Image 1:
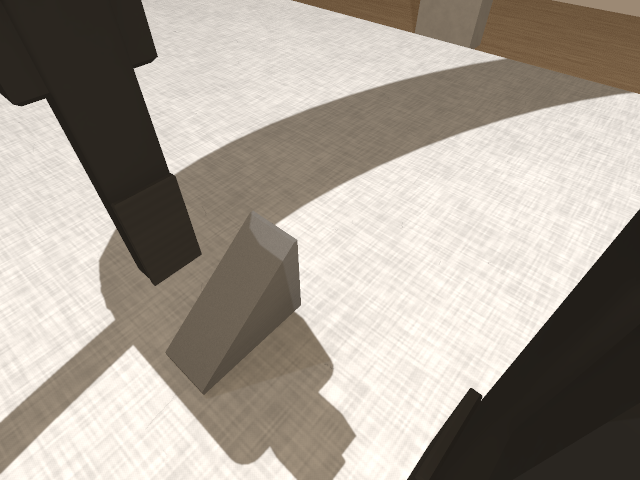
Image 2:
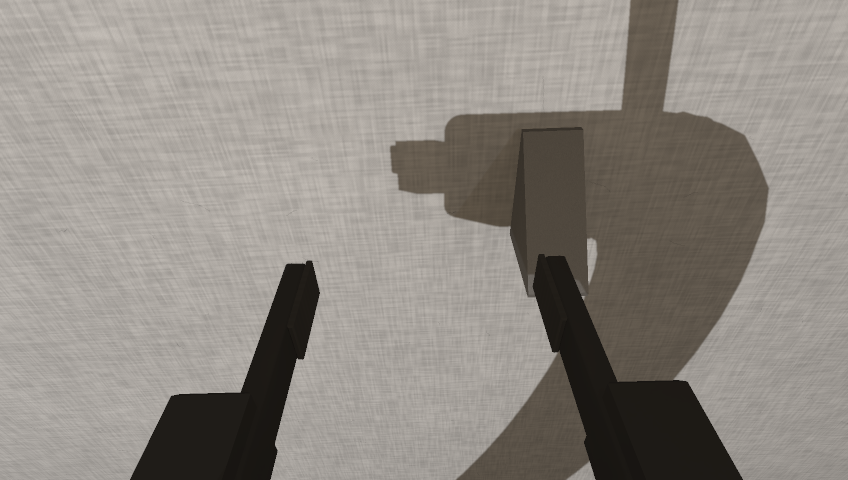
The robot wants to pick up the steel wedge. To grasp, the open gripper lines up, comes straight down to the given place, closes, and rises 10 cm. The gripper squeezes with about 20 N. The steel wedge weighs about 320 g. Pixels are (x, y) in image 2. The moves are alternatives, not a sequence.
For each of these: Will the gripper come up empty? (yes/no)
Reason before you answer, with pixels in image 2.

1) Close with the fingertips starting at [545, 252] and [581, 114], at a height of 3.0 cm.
Way in: a finger hits the steel wedge at [561, 283].
Answer: yes

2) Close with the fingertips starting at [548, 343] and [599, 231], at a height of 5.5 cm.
Way in: clear.
Between the pads: nothing. They close 0.8 cm short of it.
Answer: yes

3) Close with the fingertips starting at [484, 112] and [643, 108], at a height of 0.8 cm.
Way in: clear.
Between the pads: nothing. They close 1.1 cm to the side of it.
Answer: yes
